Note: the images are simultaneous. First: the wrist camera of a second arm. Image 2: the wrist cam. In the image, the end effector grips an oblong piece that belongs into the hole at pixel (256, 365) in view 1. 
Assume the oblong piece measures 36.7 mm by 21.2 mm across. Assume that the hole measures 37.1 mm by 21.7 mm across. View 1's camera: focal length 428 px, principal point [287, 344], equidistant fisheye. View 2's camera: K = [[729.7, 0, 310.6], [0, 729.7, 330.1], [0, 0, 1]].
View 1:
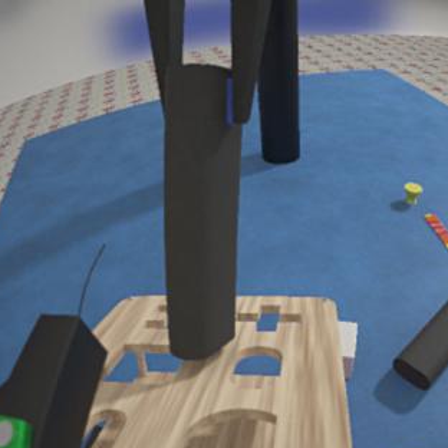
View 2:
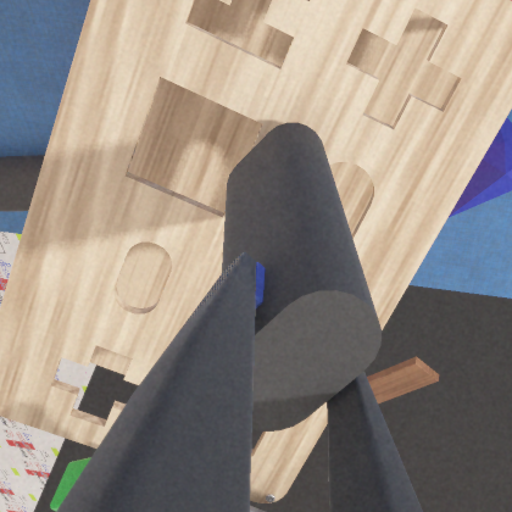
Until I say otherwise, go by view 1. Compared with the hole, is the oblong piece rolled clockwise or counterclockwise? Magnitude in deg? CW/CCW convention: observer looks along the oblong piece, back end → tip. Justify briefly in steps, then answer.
Across its tip, its midline runs from [184, 335] to [223, 347]
Matched to the hole, that would run from [180, 339] to [226, 343]
So it's rolled about 21° clockwise
=> 21 degrees clockwise
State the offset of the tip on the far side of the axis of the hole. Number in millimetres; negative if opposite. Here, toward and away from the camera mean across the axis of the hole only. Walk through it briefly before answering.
View 1: tip at [203, 341], hole at [256, 365]
View 2: tip at [275, 171], hole at [333, 212]
Let g be the gap along the axis, d the offset away from view 1's camera, and s the offset to the right in view 1
s ≈ -22.7 mm
In view 1 it looks 12.0 mm out along the axis: 0.86 g + 0.5 d + 0.04 s = 12.0
In view 2 it looks -15.4 mm out along the axis: 0.34 g - 0.88 d + 0.33 s = -15.4
Solving: g = 8.0 mm, d = 12.1 mm
=> 12.1
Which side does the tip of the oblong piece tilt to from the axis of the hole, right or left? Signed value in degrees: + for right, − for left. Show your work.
Tip at [203, 341]
50 mm back along its center line: [202, 231]
If it were straight, that would be at [193, 231]
The difference has a component of 8.5 px right
At about 2.46 px/mm, that's 8.5 / 2.46 = 3.5 mm
Its back end leans asin(3.5 / 50) = 4° that way, so its tip points left
=> -4
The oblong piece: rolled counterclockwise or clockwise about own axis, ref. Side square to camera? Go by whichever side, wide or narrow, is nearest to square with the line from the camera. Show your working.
Across its tip, its midline runs from [184, 335] to [223, 347]
Square to the camera, that would run from [179, 341] to [226, 340]
So it's rolled about 34° clockwise
=> clockwise
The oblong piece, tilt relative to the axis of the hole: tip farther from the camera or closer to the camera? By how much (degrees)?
1 degree farther
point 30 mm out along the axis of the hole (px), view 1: [254, 301]
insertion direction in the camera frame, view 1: [0.00, 0.89, 0.46]
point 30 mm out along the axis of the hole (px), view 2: [336, 245]
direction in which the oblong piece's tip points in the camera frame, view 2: [-0.08, -0.51, 0.86]
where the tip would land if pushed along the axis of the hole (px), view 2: [276, 164]
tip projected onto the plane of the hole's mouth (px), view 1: [204, 356]
